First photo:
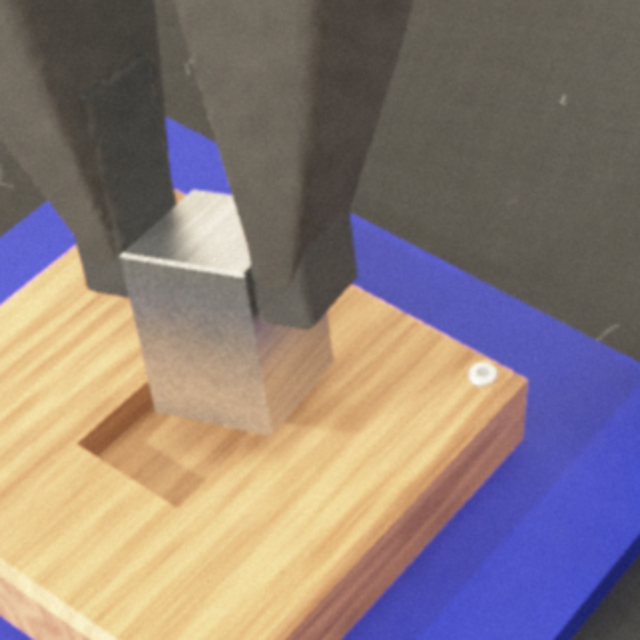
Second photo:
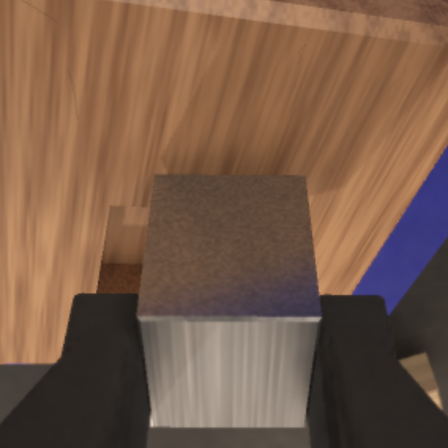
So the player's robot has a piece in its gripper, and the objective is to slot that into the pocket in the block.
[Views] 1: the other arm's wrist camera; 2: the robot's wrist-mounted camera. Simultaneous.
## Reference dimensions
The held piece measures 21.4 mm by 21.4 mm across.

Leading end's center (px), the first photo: (246, 389)
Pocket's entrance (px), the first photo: (172, 432)
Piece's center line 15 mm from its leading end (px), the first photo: (231, 309)
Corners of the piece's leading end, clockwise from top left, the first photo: (223, 345), (331, 365), (272, 436), (159, 413)
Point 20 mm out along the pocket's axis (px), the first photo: (154, 348)
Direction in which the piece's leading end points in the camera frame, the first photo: [0.08, 0.78, 0.63]
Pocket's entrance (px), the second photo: (169, 254)
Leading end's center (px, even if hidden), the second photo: (229, 233)
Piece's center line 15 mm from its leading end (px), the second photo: (229, 301)
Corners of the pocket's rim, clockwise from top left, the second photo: (110, 205), (250, 212), (218, 295), (96, 293)
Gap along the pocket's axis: 4.8 mm
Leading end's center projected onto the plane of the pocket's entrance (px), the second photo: (224, 209)
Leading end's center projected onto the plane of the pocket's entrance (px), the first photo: (249, 408)
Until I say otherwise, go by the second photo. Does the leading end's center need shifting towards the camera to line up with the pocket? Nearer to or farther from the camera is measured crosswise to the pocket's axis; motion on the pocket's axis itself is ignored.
No
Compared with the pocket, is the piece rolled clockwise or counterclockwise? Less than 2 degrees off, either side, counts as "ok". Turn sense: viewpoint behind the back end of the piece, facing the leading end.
Counterclockwise
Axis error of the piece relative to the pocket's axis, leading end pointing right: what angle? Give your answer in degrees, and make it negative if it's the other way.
9
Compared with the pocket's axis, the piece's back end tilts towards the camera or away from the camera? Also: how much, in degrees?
12 degrees towards
